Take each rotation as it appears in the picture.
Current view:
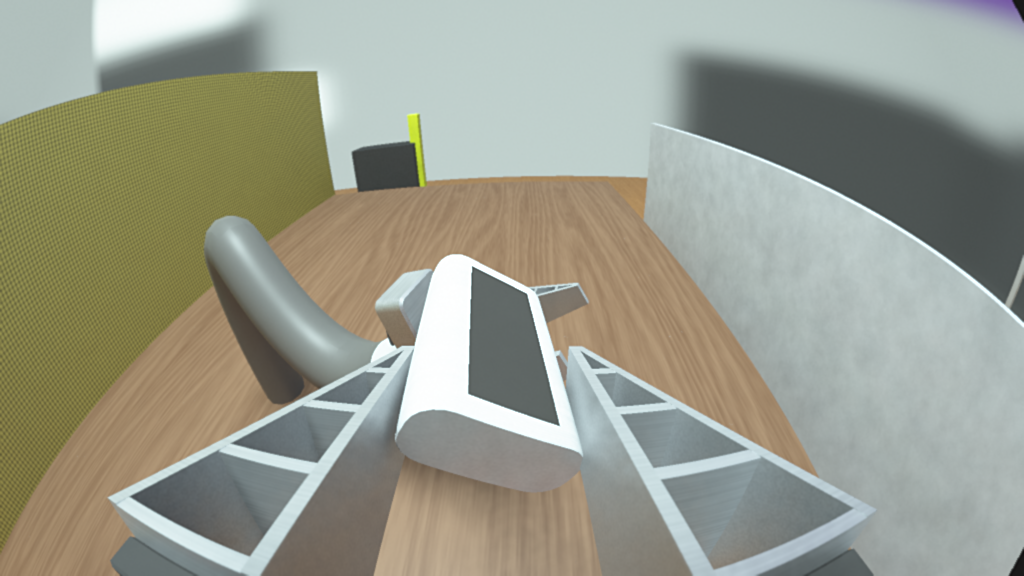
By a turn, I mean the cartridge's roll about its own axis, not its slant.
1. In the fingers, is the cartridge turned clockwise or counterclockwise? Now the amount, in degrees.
Clockwise, 30.3°
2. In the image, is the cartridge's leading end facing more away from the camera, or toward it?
Away
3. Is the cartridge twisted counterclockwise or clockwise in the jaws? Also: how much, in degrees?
Clockwise, 30.3°
